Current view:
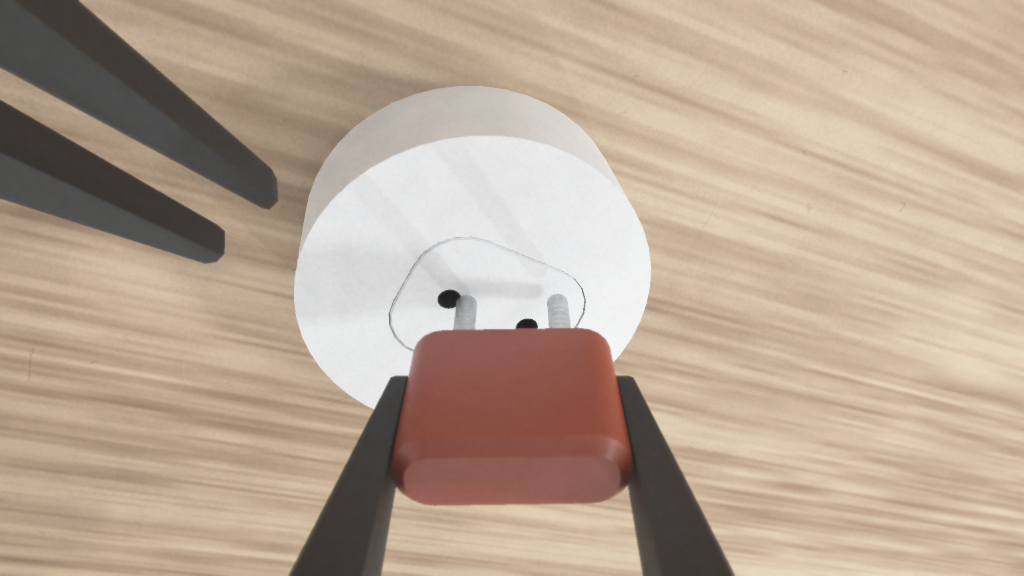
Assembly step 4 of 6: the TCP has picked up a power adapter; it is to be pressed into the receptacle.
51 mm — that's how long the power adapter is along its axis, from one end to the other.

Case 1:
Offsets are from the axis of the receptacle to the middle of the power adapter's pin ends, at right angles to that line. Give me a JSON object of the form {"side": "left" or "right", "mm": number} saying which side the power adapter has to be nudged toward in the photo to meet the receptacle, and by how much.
{"side": "left", "mm": 5.3}

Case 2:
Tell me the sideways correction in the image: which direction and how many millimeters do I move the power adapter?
Left, 5.3 mm

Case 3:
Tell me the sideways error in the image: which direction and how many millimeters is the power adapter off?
Right, 5.3 mm

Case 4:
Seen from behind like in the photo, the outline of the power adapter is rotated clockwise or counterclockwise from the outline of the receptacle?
counterclockwise

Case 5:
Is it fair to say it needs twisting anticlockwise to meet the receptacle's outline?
No

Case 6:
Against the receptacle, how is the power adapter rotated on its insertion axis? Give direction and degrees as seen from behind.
Anticlockwise 30°

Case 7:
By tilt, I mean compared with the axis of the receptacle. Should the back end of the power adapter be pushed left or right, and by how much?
Right, 7°

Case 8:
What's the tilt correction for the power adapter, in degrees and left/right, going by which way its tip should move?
7° left

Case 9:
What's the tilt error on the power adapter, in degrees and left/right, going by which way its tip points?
7° right

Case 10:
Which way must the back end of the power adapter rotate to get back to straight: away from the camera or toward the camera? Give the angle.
Away from the camera, 6°

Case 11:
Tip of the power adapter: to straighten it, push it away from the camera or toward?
Toward

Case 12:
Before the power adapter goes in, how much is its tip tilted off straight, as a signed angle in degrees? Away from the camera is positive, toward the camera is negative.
+6°

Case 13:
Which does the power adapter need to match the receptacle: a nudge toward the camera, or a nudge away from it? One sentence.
It needs a nudge away from the camera.
